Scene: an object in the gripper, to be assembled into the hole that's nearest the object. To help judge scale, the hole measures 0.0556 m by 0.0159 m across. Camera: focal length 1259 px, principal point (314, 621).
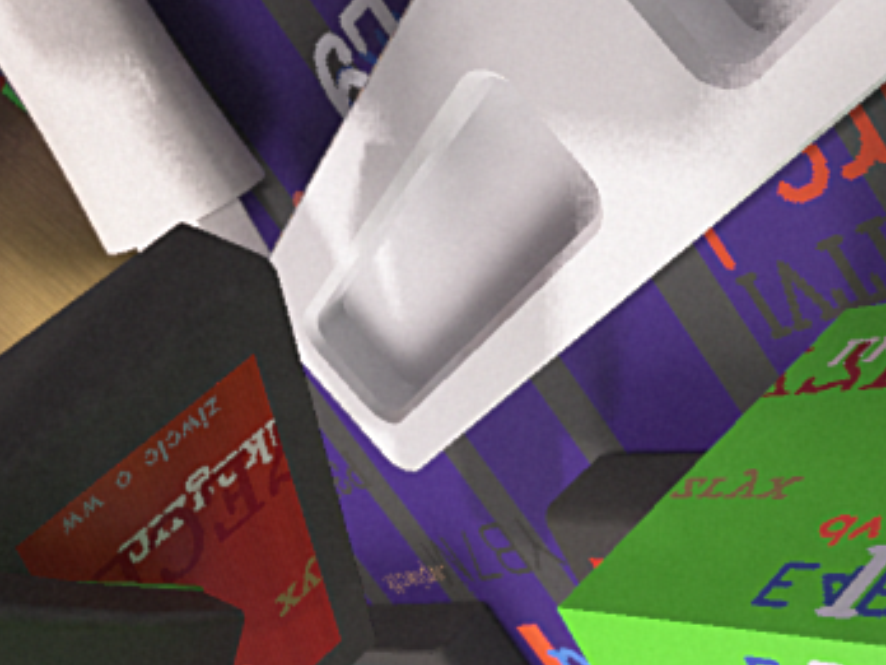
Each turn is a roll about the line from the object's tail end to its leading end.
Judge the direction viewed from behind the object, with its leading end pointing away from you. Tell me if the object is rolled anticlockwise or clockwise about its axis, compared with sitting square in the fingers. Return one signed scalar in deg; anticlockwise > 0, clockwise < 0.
-6
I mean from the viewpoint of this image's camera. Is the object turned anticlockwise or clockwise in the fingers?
clockwise
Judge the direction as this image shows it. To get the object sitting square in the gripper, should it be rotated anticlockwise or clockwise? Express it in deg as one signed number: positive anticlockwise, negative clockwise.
+6
